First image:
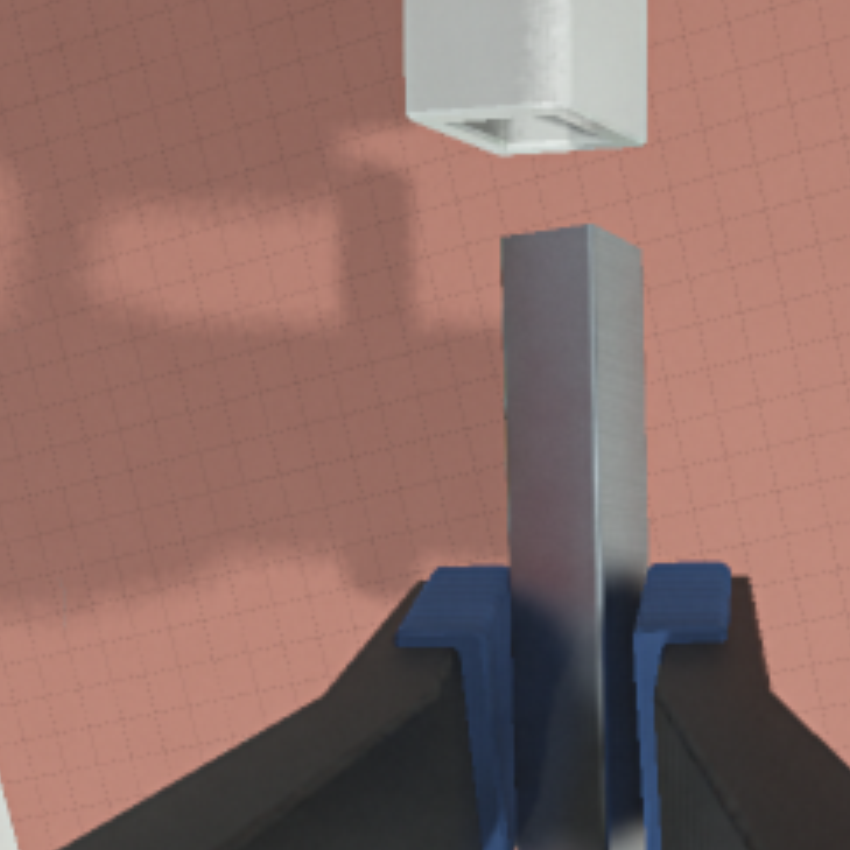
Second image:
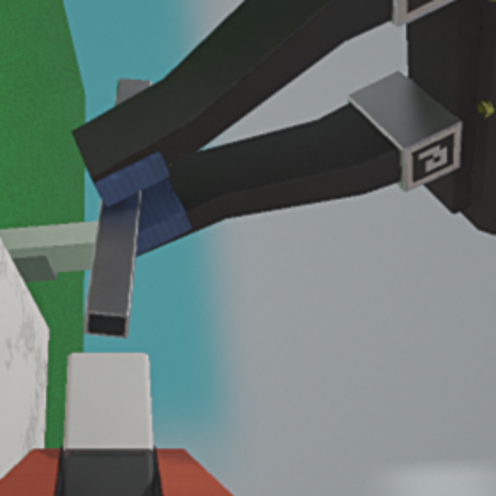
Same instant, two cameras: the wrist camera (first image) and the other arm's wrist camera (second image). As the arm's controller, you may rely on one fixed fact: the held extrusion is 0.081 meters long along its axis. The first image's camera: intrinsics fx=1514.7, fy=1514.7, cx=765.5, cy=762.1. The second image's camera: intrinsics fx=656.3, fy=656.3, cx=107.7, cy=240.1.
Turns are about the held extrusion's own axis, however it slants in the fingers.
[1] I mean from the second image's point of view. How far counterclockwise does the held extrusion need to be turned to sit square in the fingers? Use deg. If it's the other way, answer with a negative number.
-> 23
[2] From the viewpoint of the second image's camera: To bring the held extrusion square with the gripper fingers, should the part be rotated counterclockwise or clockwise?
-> Counterclockwise
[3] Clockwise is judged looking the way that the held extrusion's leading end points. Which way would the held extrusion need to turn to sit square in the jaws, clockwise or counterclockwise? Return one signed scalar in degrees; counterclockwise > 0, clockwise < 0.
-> -23
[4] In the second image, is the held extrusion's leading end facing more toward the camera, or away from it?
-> Toward
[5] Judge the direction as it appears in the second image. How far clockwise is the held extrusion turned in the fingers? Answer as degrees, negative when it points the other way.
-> 23
